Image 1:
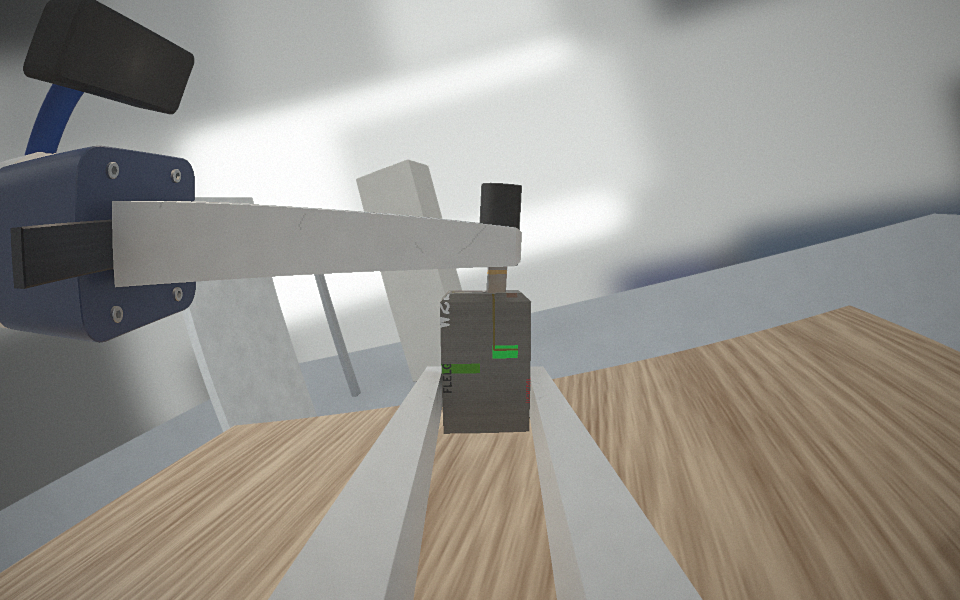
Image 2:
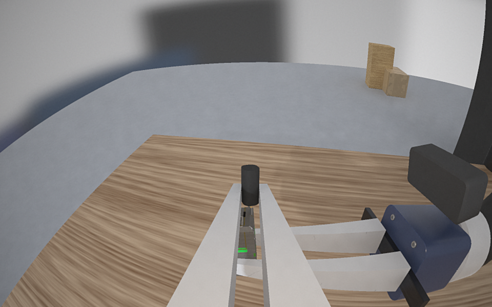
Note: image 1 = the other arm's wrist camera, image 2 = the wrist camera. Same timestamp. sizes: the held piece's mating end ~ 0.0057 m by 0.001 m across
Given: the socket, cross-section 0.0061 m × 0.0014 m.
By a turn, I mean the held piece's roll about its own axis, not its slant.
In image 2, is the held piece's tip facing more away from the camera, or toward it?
Away

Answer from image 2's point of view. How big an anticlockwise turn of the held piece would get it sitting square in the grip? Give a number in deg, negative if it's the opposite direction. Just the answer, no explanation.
-19

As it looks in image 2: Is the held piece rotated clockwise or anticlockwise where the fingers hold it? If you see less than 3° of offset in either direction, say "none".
Anticlockwise
